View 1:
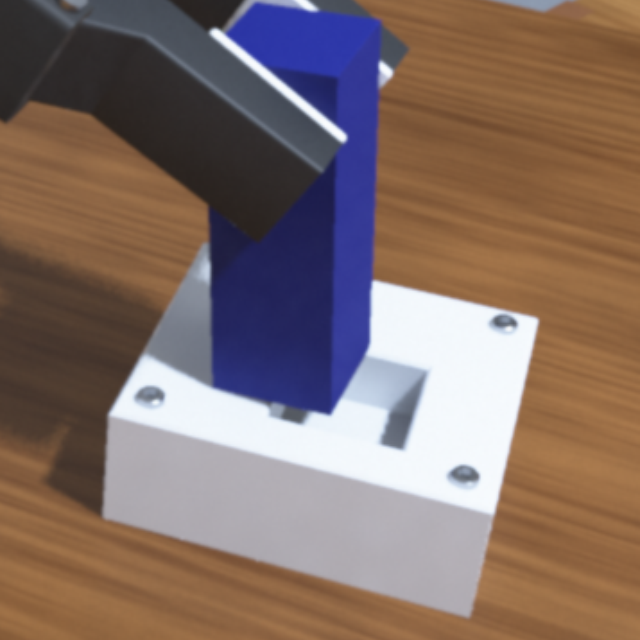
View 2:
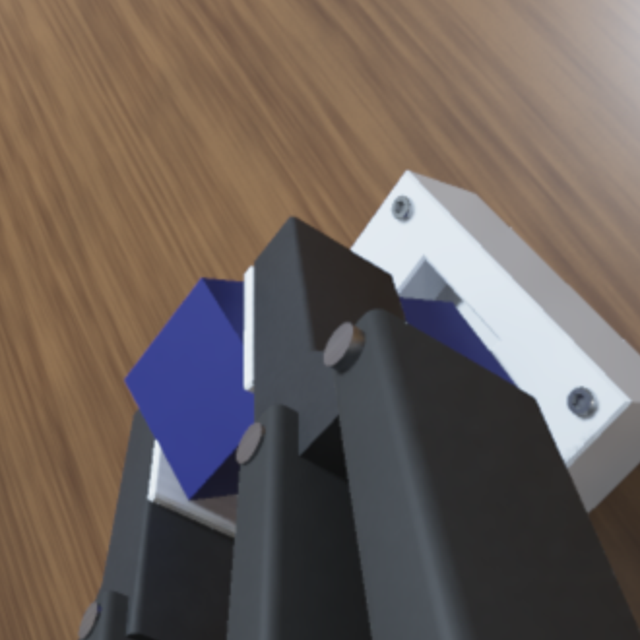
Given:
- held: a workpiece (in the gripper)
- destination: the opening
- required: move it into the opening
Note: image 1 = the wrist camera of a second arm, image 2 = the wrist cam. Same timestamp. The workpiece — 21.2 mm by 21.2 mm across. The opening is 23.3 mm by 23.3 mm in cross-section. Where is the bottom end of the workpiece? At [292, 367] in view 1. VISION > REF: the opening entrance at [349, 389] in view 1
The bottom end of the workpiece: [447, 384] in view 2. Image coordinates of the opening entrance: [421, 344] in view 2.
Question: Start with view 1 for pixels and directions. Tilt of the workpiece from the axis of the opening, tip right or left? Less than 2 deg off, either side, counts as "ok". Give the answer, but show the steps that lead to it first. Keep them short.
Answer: Tip at [292, 367]
50 mm back along its center line: [293, 110]
If it were straight, that would be at [325, 116]
The difference has a component of 31.8 px left
At about 6.37 px/mm, that's 31.8 / 6.37 = 5.0 mm
Its rear end leans asin(5.0 / 50) = 6° that way, so its tip points right
So: Right
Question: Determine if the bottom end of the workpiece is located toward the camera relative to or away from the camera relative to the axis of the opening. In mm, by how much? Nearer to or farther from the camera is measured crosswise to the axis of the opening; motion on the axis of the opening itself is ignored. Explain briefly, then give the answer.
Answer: View 1: tip at [292, 367], opening at [349, 389]
View 2: tip at [447, 384], opening at [421, 344]
Let g be the gap along the axis, d the offset away from view 1's camera, and s the offset to the right in view 1
s ≈ -10.1 mm
In view 1 it looks 2.2 mm out along the axis: 0.79 g + 0.62 d + 0.01 s = 2.2
In view 2 it looks 6.5 mm across the axis (down is positive): 0.89 d - 0.46 s = 6.5
Solving: g = 1.3 mm, d = 2.1 mm
So: Away, 2.1 mm
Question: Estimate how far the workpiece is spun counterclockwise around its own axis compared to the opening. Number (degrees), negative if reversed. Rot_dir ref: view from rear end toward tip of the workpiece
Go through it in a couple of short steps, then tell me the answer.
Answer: Across its tip, its midline runs from [235, 354] to [351, 381]
Matched to the opening, that would run from [233, 358] to [353, 377]
So it's rolled about 6° clockwise
So: -6
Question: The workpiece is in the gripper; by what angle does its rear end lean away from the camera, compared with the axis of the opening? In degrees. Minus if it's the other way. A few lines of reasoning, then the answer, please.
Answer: If it were straight, the workpiece would be seen about 52° from end-on
It's seen about 54° from end-on
Its rear end leans 54 - 52 = 2° away from the camera, so its tip points toward the camera
So: +2
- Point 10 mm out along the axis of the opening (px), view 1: [356, 343]
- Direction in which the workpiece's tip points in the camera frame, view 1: [0.04, 0.86, 0.50]
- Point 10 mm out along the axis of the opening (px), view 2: [388, 339]
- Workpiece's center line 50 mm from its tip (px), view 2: [259, 388]
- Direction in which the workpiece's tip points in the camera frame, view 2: [0.68, 0.02, 0.73]
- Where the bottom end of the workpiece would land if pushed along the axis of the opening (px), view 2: [451, 385]
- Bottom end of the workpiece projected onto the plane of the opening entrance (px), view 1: [291, 373]
